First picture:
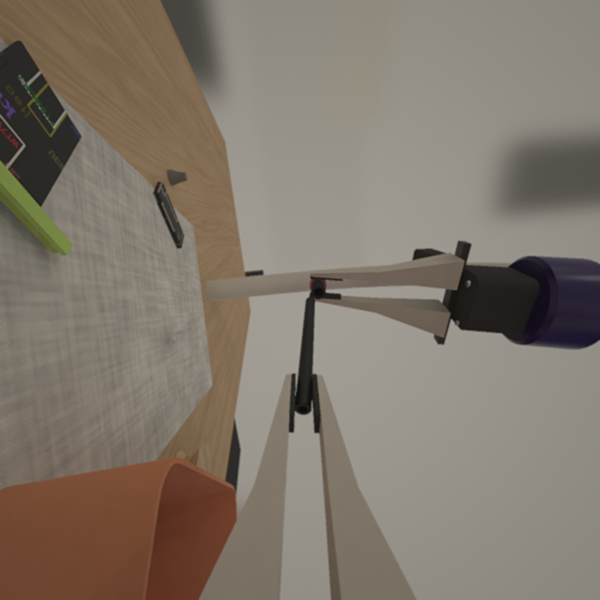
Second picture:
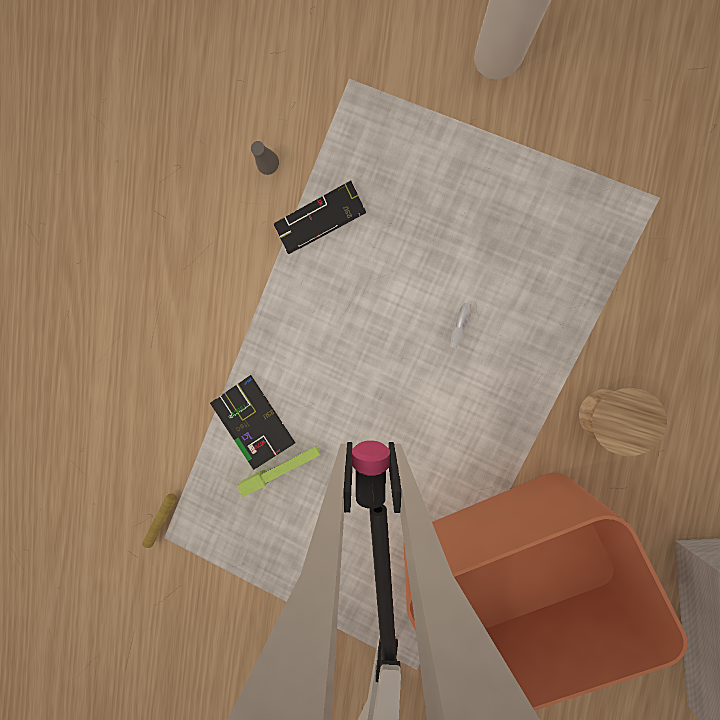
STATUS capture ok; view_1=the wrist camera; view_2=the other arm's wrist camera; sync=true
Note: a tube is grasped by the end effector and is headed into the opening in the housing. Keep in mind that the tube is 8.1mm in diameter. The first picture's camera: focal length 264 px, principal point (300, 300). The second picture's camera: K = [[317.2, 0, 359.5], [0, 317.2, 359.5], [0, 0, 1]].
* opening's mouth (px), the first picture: (318, 292)
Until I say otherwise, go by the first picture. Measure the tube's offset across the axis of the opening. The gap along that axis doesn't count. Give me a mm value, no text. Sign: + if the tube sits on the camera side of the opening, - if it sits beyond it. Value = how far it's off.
-3.1
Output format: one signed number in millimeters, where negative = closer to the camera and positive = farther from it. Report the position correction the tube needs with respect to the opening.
-3.1
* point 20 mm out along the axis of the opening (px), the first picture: (319, 301)
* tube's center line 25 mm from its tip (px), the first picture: (309, 316)
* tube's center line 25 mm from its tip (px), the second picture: (381, 553)
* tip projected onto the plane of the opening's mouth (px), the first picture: (310, 296)
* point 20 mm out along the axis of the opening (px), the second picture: (370, 537)
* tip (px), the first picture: (310, 301)
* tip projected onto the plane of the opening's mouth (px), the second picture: (378, 488)
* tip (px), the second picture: (378, 509)
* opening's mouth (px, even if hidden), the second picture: (370, 498)
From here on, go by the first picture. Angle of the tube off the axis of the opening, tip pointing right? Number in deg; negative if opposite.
2
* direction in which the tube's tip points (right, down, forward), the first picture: [0.07, -0.45, 0.89]
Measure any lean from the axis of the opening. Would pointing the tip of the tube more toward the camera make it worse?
Yes
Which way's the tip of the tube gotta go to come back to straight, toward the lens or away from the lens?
Away
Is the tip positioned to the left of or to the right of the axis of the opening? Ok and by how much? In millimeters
7.2 mm left
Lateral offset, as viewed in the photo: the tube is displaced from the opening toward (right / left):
Left
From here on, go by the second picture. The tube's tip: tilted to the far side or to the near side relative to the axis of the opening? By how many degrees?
2 degrees to the near side
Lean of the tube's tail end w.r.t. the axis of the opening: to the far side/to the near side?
far side
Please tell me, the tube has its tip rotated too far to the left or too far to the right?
Too far to the left.
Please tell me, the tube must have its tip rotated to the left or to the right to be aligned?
To the right.
